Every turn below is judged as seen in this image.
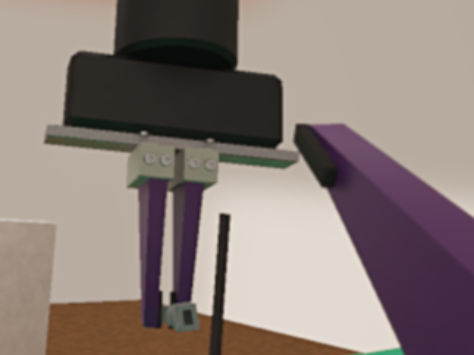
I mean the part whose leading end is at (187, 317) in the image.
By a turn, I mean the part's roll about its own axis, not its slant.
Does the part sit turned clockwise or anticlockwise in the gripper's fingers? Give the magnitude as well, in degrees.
Anticlockwise, 11 deg
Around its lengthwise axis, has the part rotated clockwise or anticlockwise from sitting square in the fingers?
Anticlockwise
